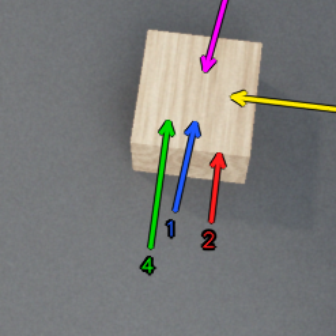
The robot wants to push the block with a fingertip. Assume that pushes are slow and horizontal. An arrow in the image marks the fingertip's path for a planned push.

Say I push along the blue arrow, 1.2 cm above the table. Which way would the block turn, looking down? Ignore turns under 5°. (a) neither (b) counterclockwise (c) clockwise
a
